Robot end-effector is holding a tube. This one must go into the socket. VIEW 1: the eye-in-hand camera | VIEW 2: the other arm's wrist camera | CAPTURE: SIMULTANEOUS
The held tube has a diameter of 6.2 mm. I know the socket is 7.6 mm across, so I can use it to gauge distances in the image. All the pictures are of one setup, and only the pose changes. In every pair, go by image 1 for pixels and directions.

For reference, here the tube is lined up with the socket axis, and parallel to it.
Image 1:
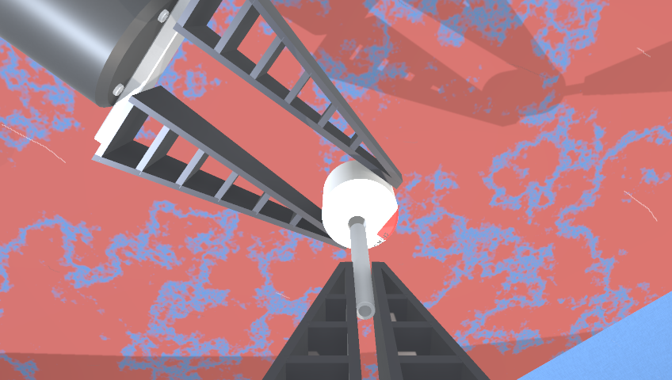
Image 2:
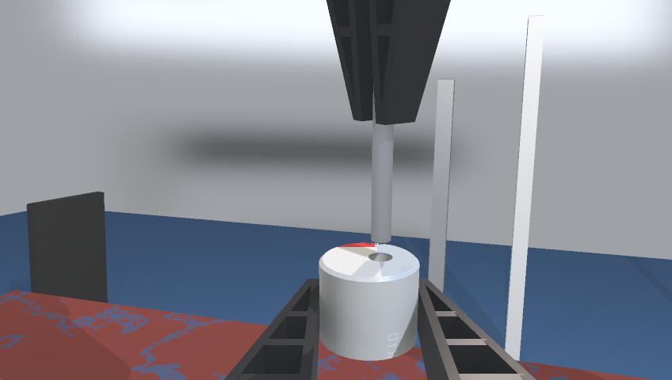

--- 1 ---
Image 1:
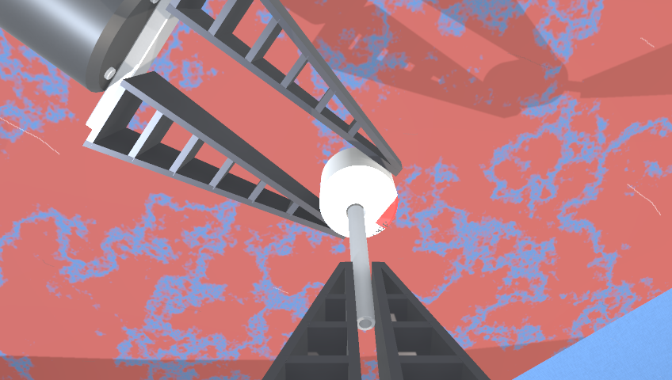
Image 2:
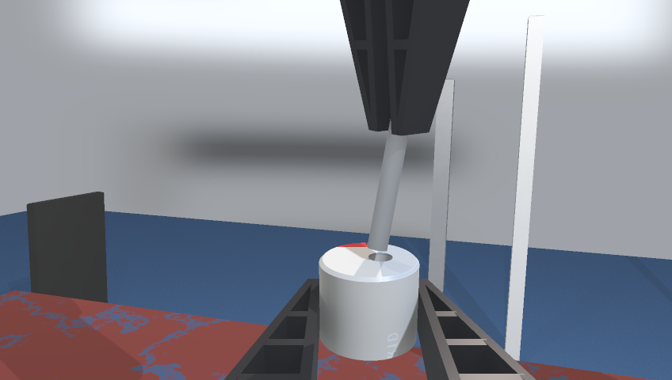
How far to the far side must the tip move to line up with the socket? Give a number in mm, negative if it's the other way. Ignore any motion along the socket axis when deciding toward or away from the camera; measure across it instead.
+1.6
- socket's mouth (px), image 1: [355, 212]

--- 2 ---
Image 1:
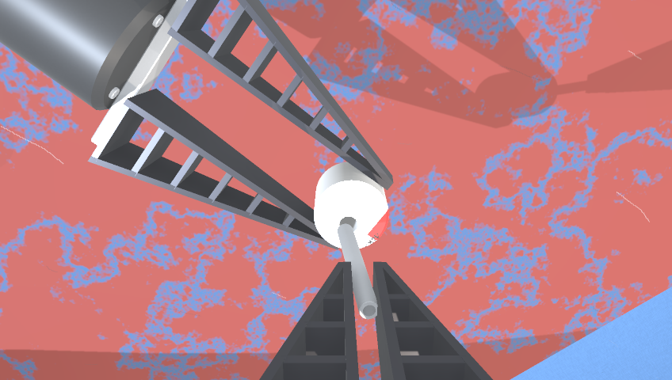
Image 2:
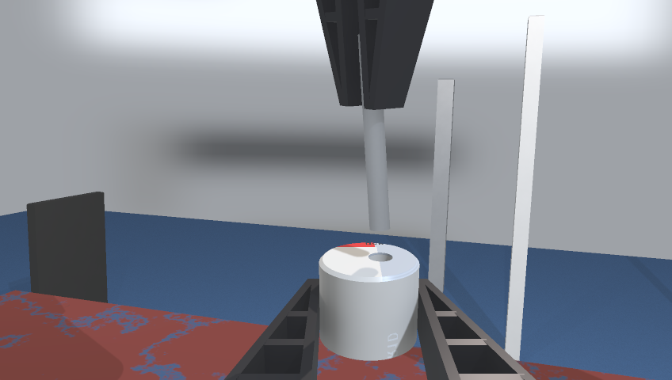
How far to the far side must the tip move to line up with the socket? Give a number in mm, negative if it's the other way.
+2.0
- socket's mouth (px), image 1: [348, 224]

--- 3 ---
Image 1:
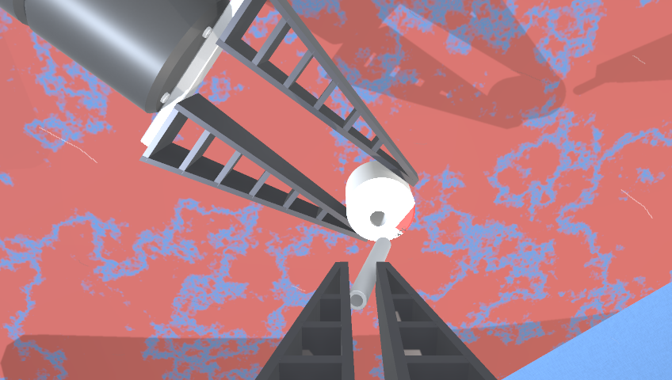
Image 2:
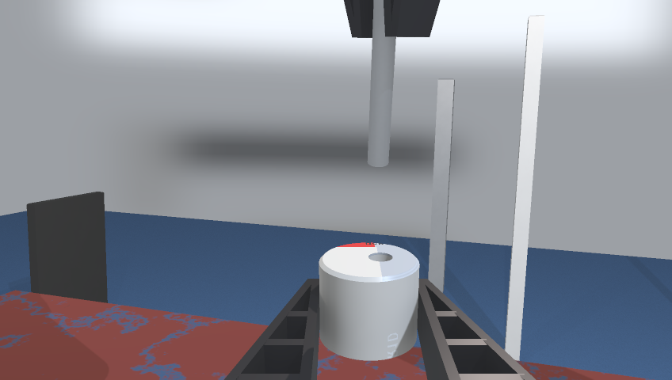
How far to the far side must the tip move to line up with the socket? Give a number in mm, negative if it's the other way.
+2.0
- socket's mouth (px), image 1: [378, 218]

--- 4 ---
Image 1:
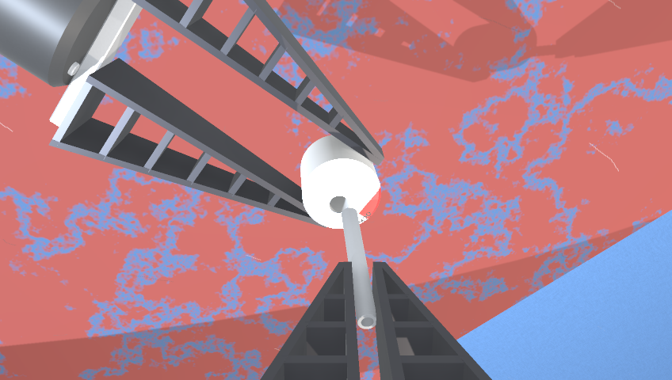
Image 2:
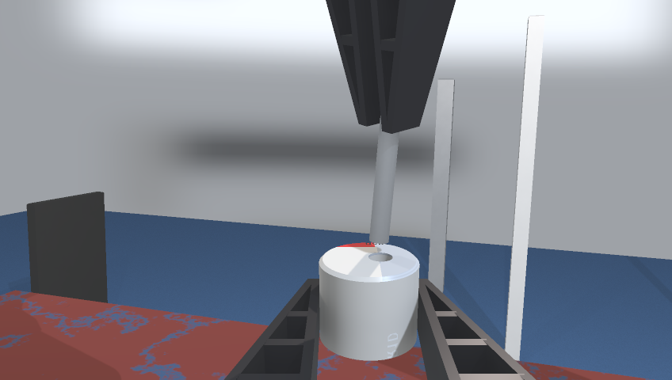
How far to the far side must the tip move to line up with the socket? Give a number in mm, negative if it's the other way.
-3.0
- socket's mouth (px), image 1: [339, 204]
